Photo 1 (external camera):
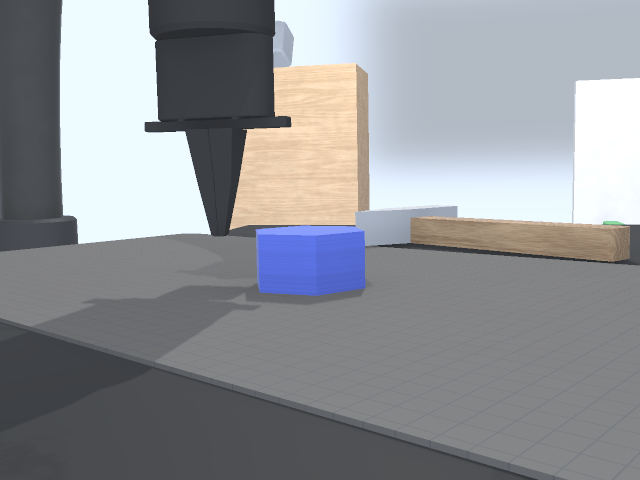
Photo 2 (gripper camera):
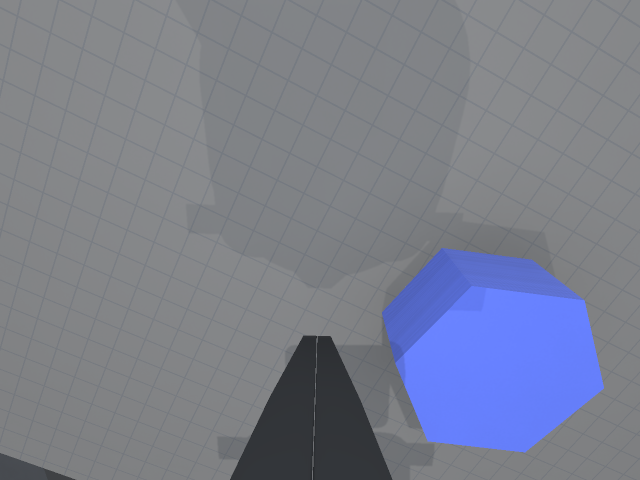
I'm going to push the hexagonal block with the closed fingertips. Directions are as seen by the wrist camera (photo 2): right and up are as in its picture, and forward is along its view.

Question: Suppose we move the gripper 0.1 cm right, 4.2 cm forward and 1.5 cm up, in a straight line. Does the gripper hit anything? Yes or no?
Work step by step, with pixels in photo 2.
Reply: Path of the gripper's tip: [316, 342] to [318, 282]
Height above the table: 2.7 cm to -1.8 cm
After 2.8 cm, a finger hits the table at [325, 295].
Answer: Yes
